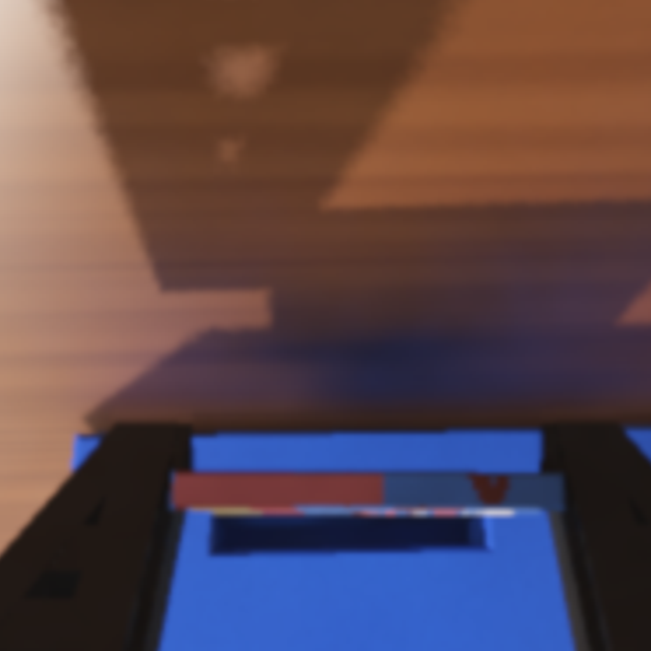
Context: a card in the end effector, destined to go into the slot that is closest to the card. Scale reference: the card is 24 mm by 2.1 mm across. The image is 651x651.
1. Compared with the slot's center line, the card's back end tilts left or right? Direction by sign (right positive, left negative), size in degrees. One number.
-2
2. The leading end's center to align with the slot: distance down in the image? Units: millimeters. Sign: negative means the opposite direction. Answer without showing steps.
1.0
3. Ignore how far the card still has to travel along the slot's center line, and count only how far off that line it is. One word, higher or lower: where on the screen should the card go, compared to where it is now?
lower
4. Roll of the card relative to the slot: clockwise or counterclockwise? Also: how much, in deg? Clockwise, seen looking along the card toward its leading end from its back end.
1° clockwise
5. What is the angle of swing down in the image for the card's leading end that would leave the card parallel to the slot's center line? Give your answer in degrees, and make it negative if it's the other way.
6
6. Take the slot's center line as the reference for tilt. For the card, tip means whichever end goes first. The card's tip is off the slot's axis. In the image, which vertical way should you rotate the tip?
Down
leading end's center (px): (364, 499)
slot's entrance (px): (351, 527)
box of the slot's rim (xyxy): [213, 505, 487, 550]
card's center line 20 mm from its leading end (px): (366, 494)
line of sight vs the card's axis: 1°
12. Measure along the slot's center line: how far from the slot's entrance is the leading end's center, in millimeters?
Hard to tell when looking along the axis: about 0 to 13 mm. A side view would settle it.
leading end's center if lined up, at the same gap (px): (355, 512)
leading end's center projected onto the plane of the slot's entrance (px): (359, 515)
